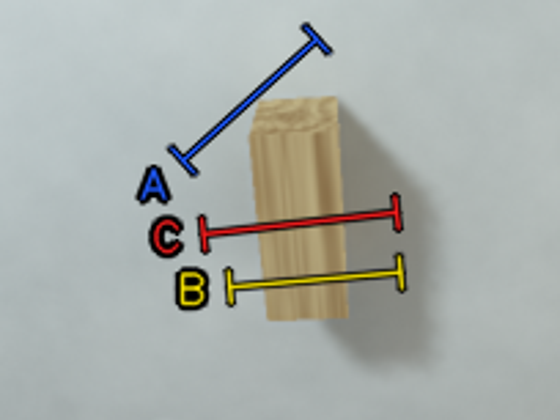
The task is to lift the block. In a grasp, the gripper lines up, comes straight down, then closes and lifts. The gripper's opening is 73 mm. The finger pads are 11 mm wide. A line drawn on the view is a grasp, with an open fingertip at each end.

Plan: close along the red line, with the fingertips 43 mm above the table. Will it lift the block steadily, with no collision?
Yes
